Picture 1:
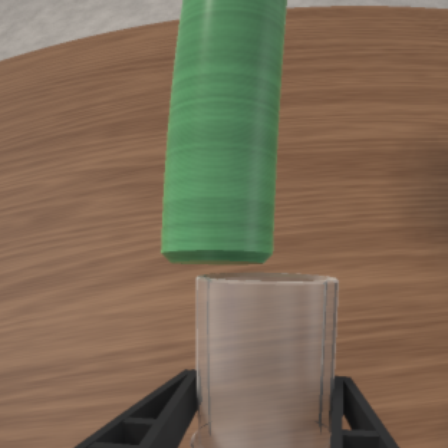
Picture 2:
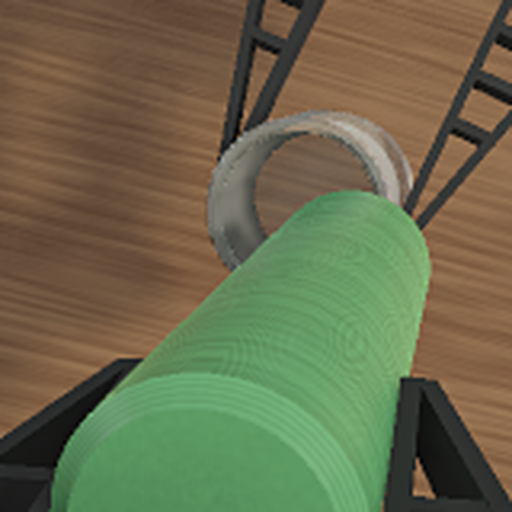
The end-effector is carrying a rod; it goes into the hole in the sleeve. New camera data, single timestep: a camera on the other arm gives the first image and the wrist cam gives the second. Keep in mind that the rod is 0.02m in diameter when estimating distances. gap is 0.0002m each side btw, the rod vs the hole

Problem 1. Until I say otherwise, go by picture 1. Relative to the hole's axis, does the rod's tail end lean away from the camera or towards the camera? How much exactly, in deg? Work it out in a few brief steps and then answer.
Tip at (216, 262)
50 mm back along its center line: (233, 10)
If it were straight, that would be at (232, 0)
The difference has a component of 8.8 px away from the camera
At about 2.12 px/mm, that's 8.8 / 2.12 = 4.2 mm
Its tail end leans asin(4.2 / 50) = 5° that way, so its tip points towards the camera
=> away, 5°

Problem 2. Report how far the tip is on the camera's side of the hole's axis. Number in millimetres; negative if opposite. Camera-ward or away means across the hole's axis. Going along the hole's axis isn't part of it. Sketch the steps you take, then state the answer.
Tip at (216, 262), hole at (267, 276)
Gap along the axis ≈ 2.0 mm
Pushed straight in, it lands at (216, 274)
Its miss has a component of 1.9 px away from the camera
Scale that way ≈ 0.36 px/mm
Offset = 1.9 / 0.36 = 5.3 mm
=> -5.3
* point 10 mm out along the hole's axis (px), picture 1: (269, 217)
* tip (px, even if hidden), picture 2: (352, 266)
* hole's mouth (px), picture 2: (296, 210)
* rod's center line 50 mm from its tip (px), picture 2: (292, 374)
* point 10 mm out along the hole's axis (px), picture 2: (286, 215)
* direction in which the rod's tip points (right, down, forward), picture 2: [0.03, -0.34, 0.94]
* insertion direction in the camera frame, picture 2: [0.00, -0.26, 0.97]
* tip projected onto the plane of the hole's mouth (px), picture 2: (353, 264)

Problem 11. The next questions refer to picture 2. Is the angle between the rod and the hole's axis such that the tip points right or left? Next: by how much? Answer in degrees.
right, 1°
